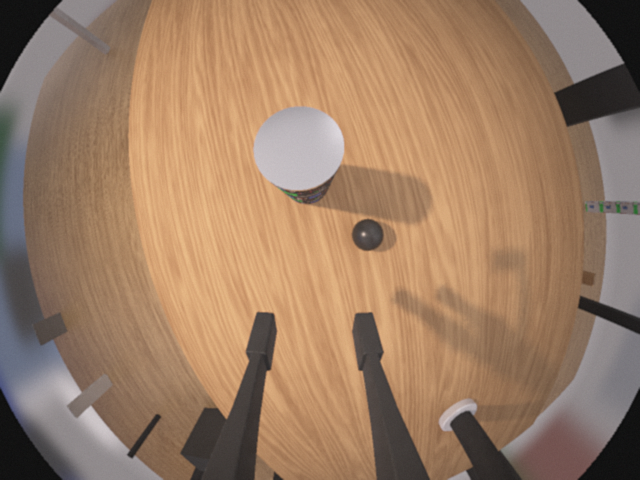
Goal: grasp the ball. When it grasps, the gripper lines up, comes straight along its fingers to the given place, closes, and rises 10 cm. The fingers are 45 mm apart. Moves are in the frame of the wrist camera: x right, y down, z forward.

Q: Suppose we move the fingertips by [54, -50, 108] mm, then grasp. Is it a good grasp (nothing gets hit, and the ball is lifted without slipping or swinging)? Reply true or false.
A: false

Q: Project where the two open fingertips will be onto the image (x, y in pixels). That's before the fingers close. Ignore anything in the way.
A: [346, 238] and [387, 238]

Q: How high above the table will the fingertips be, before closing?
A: 31 mm

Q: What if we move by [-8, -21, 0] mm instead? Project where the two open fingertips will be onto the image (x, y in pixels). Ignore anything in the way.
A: [261, 287] and [341, 288]

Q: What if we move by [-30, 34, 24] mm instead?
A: [246, 349] and [305, 353]
